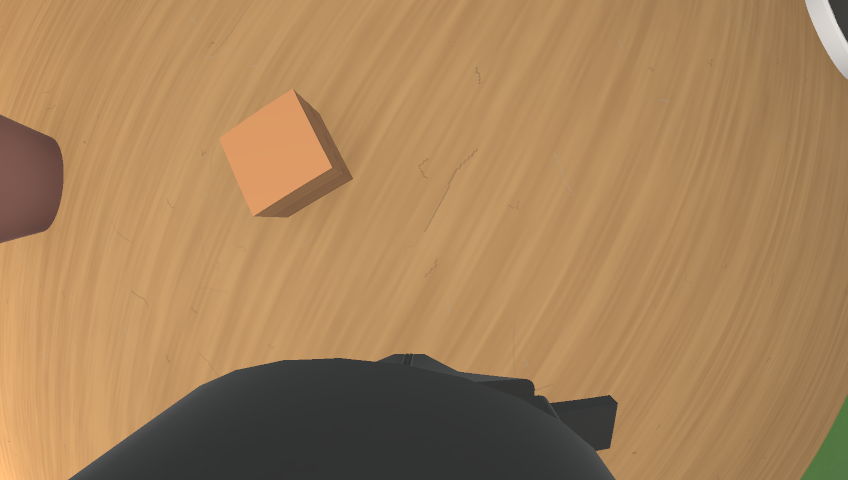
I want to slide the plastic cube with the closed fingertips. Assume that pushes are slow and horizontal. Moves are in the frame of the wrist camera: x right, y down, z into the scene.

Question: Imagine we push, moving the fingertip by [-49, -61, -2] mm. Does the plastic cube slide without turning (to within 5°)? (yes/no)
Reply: no

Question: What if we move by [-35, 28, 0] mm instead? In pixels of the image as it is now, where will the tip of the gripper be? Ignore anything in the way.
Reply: [322, 424]

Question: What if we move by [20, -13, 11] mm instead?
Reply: [462, 322]
